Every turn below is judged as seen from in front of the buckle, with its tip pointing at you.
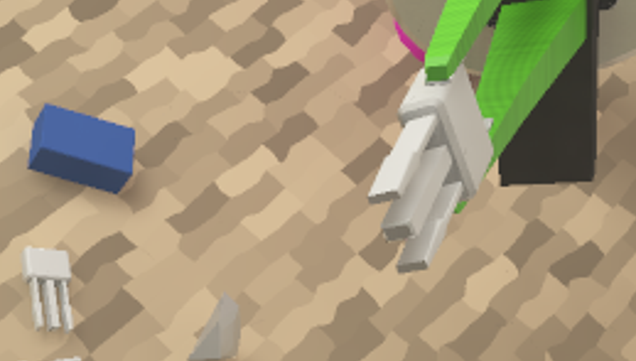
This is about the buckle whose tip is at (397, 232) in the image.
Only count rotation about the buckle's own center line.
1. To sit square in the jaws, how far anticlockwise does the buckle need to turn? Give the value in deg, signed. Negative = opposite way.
-13
